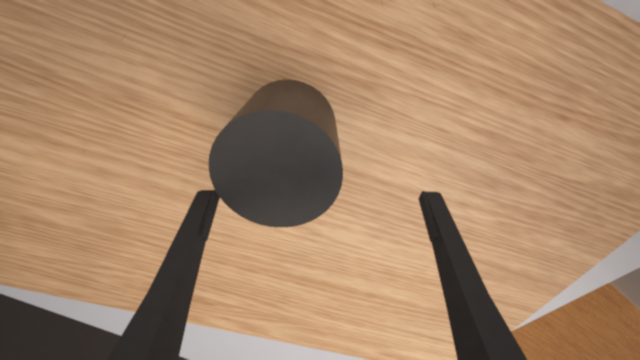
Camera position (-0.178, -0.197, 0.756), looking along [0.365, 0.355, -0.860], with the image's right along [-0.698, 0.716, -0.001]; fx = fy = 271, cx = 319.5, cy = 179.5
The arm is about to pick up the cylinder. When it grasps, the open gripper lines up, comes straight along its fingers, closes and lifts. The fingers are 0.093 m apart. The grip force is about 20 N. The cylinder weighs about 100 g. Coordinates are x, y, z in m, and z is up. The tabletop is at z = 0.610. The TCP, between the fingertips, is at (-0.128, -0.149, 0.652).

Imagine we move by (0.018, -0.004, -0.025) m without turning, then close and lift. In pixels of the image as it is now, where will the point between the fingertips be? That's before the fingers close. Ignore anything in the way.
(290, 184)

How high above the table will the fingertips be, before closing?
0.017 m

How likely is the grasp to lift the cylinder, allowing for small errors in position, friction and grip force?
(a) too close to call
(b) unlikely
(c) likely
b
